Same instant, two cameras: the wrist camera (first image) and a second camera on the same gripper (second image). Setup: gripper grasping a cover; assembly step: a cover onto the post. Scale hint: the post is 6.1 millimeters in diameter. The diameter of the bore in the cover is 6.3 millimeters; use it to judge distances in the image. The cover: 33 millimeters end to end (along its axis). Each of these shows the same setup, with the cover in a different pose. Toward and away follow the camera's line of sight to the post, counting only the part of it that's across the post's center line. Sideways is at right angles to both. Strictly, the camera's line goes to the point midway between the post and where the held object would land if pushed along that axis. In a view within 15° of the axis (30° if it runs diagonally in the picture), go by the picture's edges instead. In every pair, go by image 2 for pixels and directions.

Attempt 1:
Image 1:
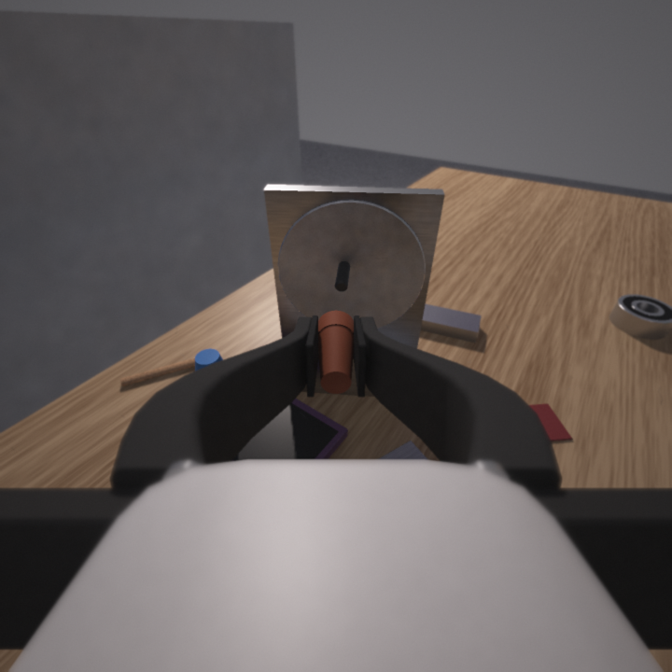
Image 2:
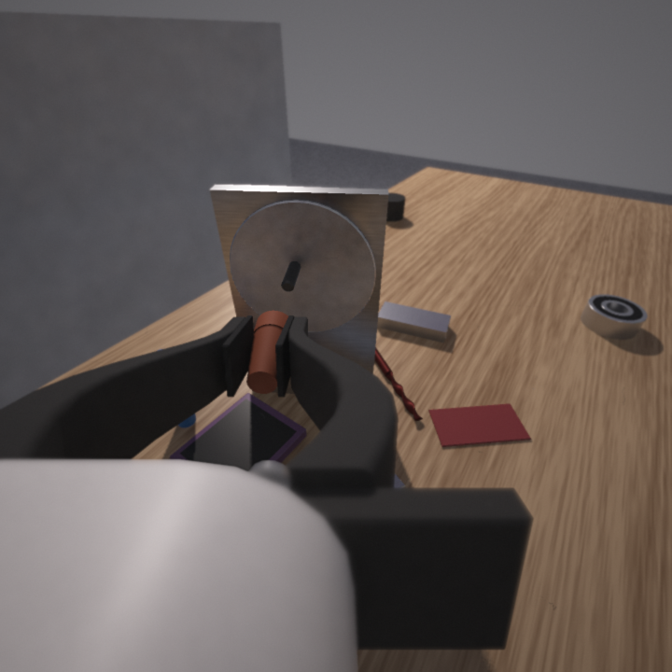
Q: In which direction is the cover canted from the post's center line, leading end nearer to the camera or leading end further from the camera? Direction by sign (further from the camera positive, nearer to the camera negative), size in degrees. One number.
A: 4.3
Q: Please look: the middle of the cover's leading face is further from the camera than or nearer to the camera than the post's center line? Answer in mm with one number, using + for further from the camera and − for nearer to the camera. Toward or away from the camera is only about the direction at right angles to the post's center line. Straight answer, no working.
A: 2
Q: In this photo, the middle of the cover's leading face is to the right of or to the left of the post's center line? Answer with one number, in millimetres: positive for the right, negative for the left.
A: 1
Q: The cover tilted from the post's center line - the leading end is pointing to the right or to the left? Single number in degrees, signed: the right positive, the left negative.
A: -3.9
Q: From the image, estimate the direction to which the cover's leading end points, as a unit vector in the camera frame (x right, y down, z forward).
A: [0.00, -0.59, 0.81]

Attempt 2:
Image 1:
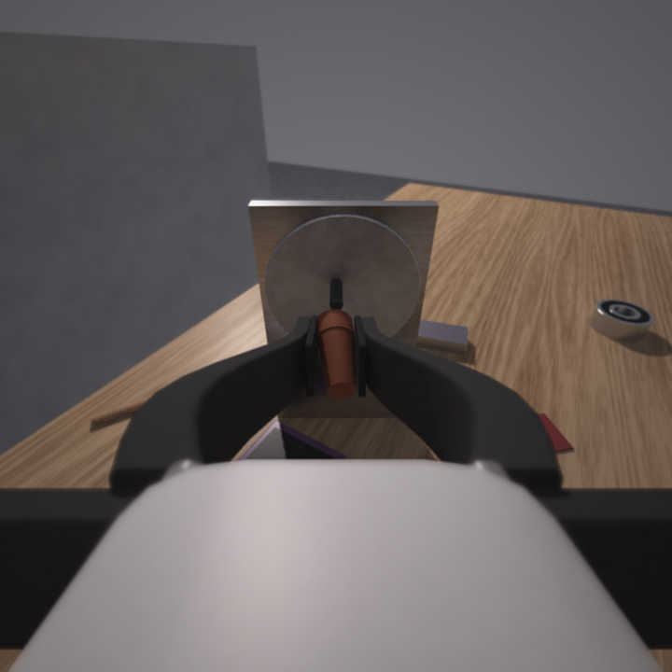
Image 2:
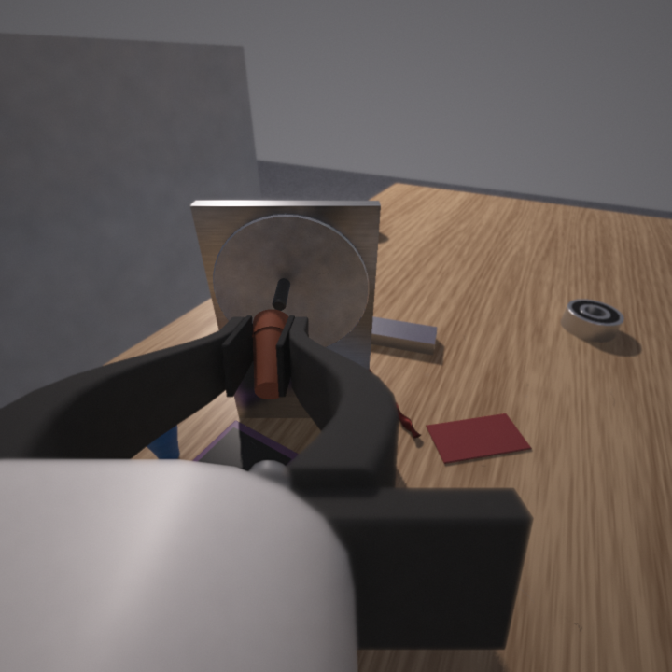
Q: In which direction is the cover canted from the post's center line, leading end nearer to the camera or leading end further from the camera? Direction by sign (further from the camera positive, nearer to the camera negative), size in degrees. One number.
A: -8.3
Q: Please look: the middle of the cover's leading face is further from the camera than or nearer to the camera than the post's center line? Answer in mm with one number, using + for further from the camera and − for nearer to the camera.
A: 1
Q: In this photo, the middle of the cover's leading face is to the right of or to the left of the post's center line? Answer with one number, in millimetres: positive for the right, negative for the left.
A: -1
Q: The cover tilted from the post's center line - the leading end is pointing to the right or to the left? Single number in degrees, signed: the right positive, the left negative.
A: -8.1
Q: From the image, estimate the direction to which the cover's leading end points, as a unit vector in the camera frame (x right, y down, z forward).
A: [-0.09, -0.72, 0.68]
